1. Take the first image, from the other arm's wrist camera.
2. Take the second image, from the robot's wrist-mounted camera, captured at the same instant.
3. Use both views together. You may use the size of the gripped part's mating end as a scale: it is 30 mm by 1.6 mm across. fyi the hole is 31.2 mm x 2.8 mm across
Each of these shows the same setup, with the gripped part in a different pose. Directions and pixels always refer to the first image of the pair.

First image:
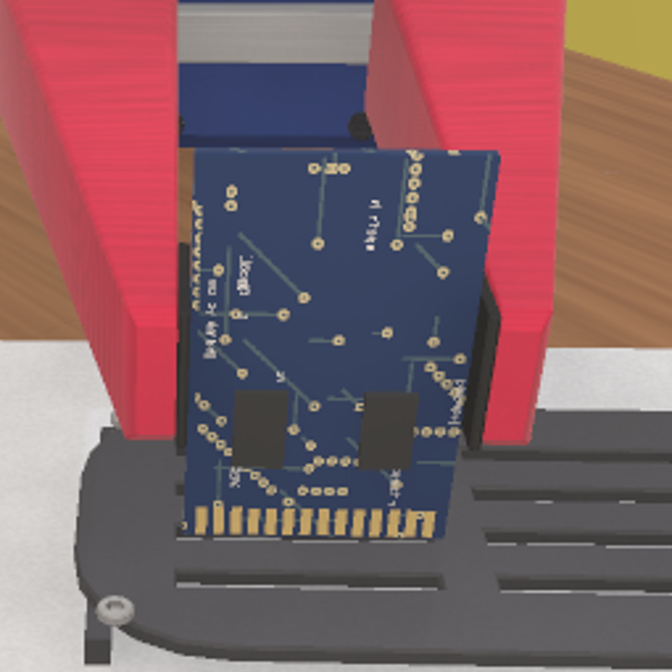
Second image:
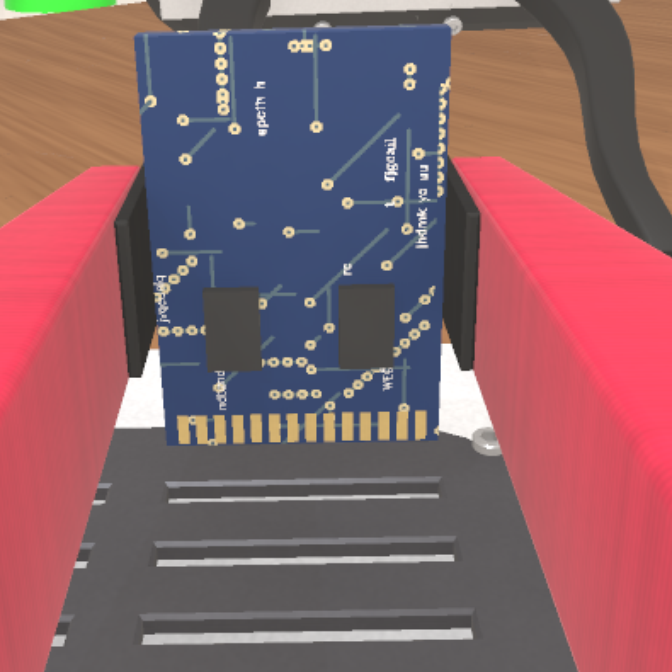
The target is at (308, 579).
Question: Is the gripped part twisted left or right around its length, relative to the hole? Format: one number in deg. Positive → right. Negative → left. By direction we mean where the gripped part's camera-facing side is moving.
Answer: 0
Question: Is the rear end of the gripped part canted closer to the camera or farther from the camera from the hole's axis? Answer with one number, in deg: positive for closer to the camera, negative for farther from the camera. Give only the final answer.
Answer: 0
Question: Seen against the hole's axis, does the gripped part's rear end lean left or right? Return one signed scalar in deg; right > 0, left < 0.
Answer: 0

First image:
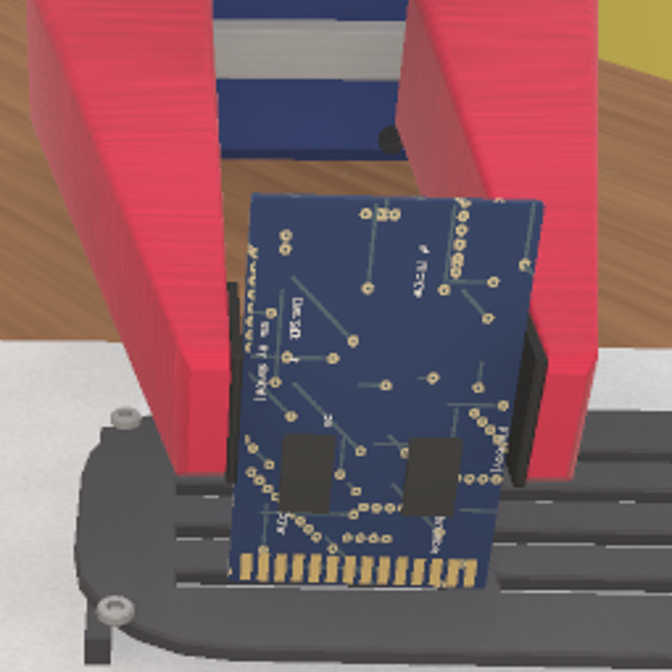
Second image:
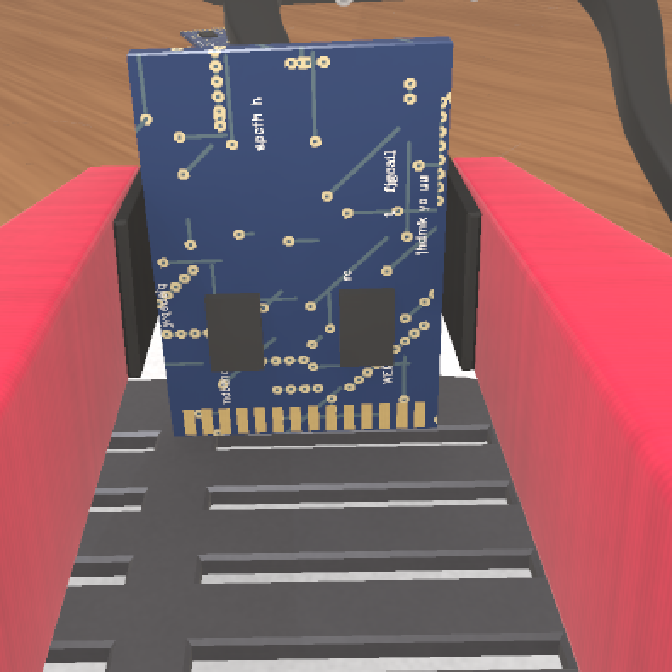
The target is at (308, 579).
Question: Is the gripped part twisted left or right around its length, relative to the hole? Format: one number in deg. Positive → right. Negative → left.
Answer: 0
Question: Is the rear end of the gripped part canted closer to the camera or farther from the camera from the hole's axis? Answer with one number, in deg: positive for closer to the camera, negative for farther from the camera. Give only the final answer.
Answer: -6
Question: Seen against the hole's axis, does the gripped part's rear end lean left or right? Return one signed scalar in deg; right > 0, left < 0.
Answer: 0

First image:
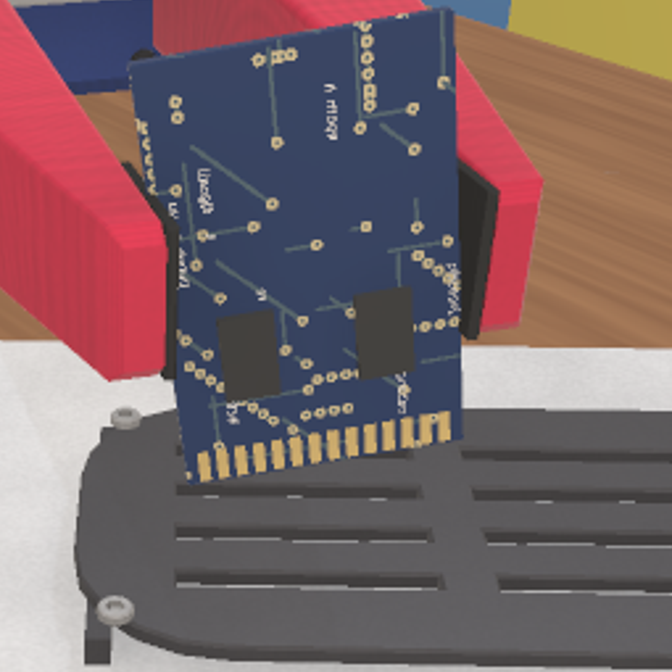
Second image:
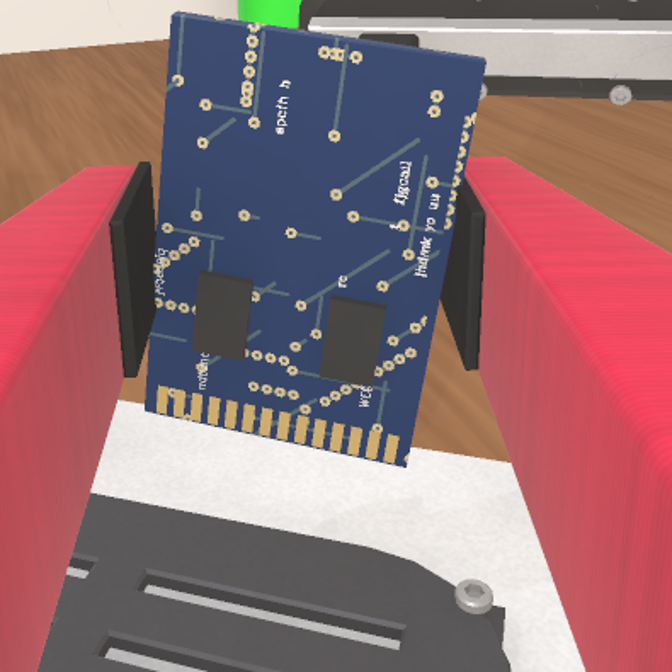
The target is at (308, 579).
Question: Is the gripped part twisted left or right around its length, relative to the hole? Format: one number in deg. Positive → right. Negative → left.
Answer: +6
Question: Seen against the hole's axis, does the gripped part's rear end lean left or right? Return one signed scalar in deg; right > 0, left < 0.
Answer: -8

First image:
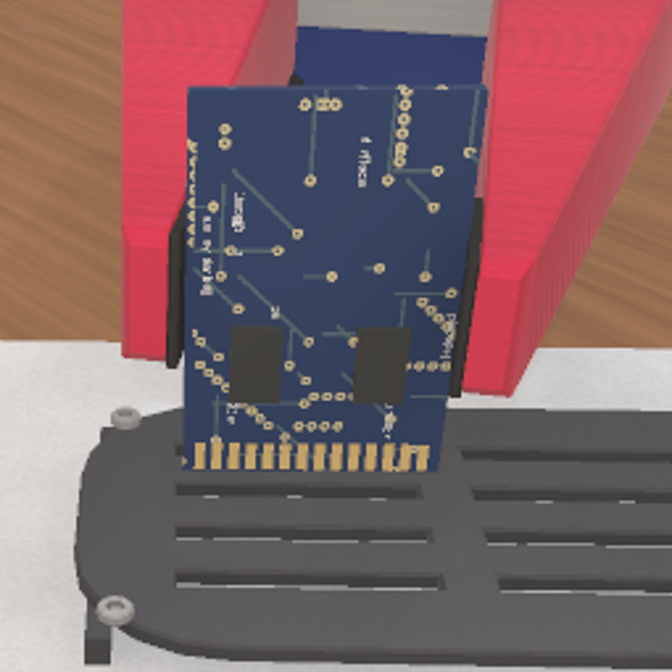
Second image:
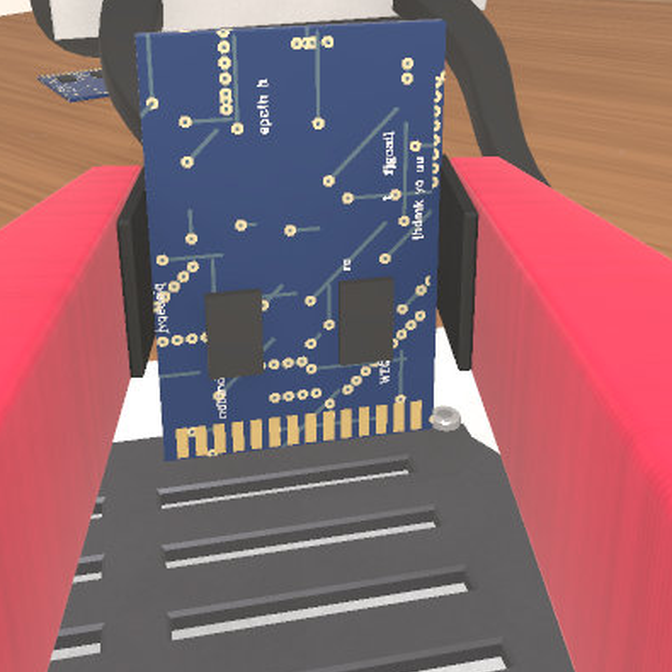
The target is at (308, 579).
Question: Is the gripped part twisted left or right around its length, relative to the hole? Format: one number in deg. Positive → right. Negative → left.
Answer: 0
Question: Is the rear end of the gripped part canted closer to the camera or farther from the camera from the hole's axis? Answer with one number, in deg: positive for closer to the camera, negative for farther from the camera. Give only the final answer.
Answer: +1
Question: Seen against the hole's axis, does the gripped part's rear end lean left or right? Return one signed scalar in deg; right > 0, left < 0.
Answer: 0
